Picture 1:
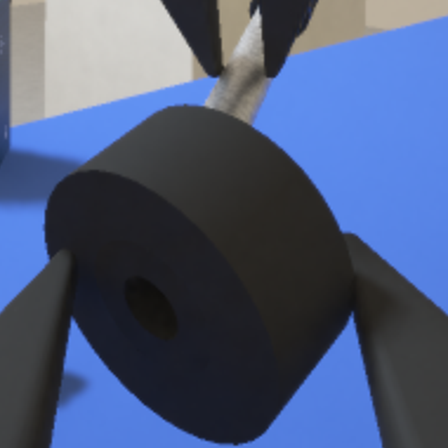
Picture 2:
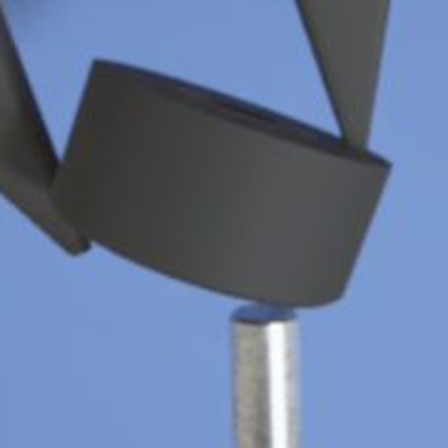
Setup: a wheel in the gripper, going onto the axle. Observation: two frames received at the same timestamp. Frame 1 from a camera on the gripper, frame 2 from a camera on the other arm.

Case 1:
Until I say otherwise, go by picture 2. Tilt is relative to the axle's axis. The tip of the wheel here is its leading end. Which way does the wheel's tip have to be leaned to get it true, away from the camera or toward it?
Toward

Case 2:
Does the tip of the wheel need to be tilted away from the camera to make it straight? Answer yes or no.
no

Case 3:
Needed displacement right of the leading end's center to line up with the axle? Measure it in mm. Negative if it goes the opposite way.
7.6

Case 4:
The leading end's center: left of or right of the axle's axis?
left

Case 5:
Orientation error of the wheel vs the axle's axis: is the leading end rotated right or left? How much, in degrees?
left, 20.9°

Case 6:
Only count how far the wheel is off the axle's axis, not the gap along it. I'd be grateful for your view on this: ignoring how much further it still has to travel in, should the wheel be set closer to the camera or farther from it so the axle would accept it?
closer
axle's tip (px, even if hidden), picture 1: (197, 177)
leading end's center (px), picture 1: (235, 226)
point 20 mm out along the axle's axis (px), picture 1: (148, 274)
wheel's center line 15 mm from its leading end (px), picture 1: (162, 296)
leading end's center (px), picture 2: (198, 245)
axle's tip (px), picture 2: (263, 310)
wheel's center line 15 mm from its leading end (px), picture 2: (238, 129)
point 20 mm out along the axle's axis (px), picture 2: (258, 146)
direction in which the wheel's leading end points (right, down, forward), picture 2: [-0.33, 0.93, 0.17]
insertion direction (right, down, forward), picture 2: [0.03, 0.99, 0.16]
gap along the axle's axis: 8.0 mm
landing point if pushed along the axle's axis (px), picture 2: (200, 308)
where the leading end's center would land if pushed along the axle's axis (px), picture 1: (249, 189)
